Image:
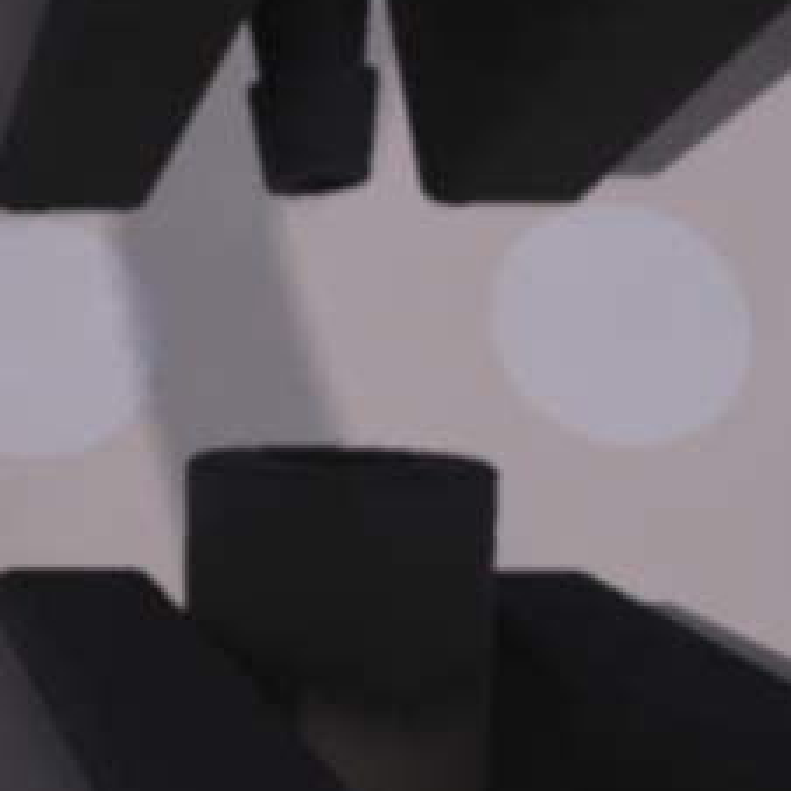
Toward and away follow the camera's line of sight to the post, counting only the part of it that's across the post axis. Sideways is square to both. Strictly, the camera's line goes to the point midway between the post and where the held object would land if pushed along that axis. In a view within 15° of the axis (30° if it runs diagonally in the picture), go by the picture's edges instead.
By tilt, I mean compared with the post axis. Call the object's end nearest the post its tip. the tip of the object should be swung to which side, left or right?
left
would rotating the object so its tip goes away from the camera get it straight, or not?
yes
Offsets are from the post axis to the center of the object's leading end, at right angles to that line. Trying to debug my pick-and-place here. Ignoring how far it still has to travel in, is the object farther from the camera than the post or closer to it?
Closer
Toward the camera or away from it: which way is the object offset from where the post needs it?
Toward
